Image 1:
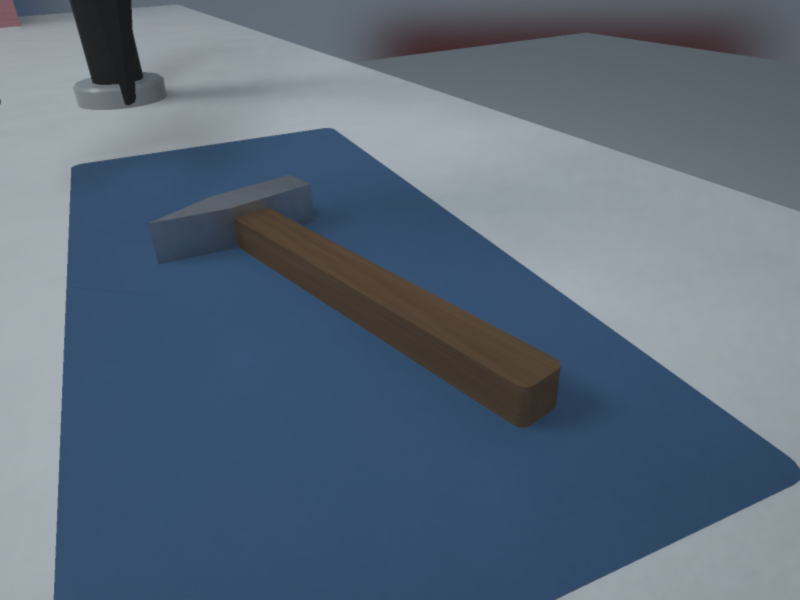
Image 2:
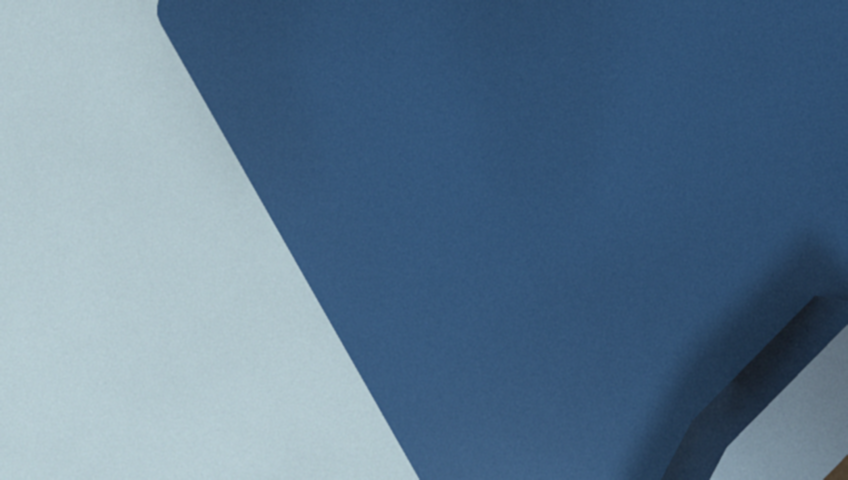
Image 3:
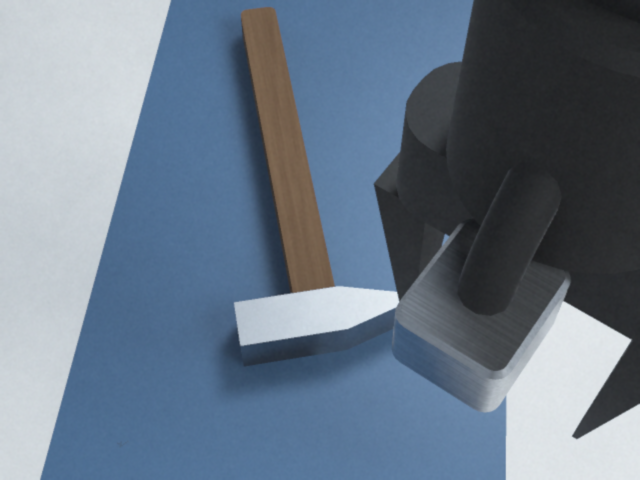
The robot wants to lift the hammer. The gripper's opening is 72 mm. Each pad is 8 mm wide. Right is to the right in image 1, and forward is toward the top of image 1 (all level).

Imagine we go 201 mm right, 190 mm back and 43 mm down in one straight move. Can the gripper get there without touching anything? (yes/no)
yes
